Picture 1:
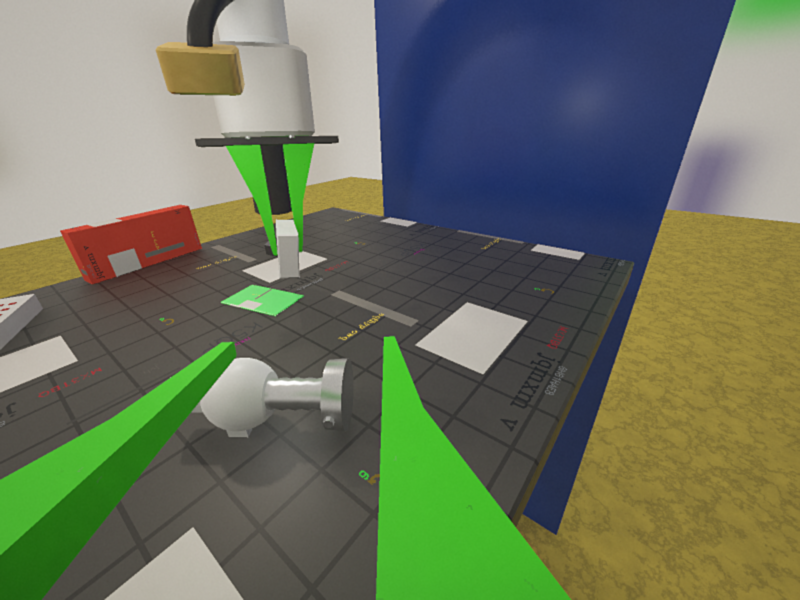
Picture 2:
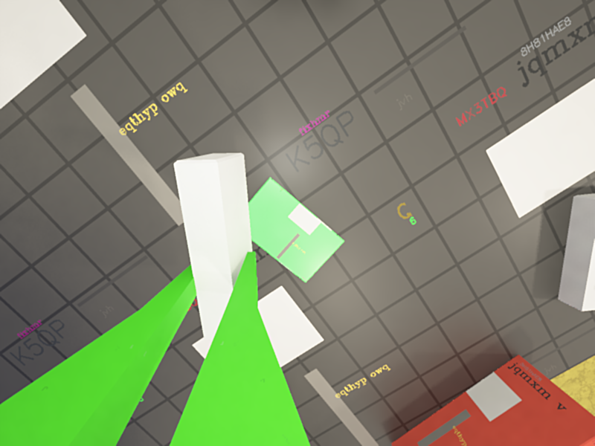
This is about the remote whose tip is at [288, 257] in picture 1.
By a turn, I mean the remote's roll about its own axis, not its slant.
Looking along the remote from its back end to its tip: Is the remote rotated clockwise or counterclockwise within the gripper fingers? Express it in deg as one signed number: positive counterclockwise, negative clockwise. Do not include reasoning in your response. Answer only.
5.6

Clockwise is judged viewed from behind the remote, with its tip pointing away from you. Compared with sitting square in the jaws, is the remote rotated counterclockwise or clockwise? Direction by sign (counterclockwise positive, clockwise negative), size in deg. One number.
5.6

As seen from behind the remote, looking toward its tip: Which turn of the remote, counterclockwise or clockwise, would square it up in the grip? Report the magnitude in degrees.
5.6 degrees clockwise

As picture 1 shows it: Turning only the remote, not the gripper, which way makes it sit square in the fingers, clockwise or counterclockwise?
Counterclockwise
